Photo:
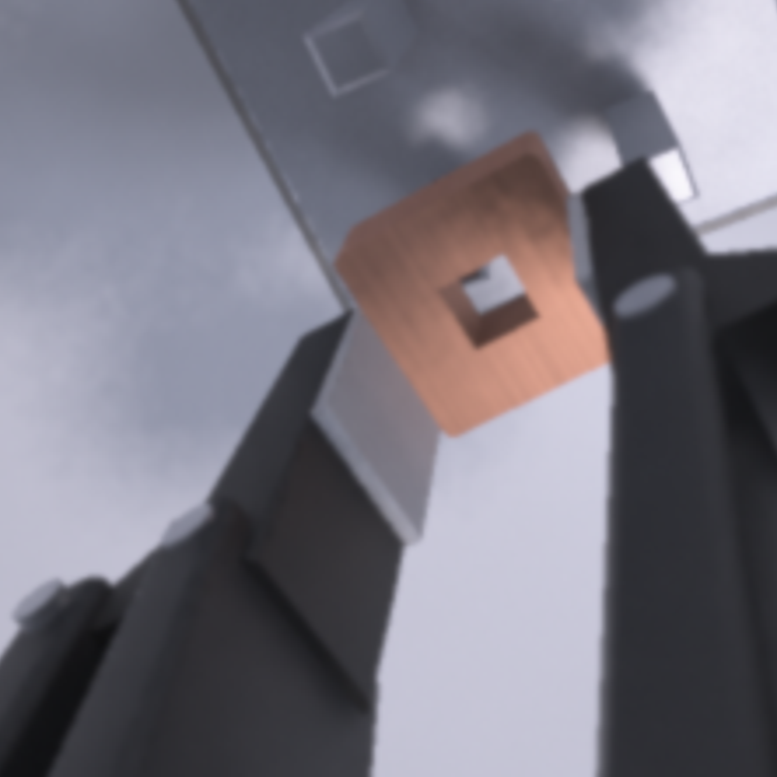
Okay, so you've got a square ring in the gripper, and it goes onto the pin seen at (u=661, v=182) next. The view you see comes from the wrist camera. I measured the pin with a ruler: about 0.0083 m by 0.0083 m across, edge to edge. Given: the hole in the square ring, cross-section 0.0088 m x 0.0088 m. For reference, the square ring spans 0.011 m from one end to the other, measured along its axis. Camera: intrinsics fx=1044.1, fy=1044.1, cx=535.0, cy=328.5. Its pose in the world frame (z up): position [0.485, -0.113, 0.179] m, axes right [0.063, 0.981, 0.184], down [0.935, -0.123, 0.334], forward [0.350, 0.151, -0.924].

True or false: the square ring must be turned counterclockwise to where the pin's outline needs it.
False
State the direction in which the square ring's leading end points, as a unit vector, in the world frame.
[-0.06, 0.19, -0.98]
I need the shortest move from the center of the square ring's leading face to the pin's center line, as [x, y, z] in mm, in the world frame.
[-6.7, 21.9, 4.6]
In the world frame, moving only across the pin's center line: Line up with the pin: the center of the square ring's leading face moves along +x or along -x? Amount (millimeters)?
6.7 mm -x
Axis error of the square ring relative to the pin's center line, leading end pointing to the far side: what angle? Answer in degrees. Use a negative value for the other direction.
1
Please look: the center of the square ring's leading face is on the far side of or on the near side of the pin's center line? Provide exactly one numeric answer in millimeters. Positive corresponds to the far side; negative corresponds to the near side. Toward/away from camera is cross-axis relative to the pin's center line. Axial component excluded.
5.1
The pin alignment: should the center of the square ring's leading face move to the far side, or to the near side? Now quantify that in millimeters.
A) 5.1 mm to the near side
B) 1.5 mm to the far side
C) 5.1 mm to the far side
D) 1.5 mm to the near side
A
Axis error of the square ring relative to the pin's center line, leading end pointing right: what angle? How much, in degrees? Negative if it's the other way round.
0
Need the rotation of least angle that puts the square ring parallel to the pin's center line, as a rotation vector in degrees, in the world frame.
[0, 1, 0]
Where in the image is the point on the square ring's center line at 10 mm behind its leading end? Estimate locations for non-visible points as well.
[489, 299]
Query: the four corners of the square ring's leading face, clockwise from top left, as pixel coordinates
[344, 229], [535, 125], [636, 308], [455, 398]
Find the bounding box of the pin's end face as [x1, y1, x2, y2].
[628, 149, 693, 214]
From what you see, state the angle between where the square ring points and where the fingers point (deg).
0
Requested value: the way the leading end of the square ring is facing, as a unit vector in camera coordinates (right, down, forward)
[0.00, -0.40, 0.92]
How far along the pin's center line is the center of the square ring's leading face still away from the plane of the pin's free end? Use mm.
10.9 mm
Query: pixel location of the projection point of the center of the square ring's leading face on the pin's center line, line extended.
[671, 207]
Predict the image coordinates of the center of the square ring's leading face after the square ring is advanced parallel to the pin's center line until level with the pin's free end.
[495, 240]
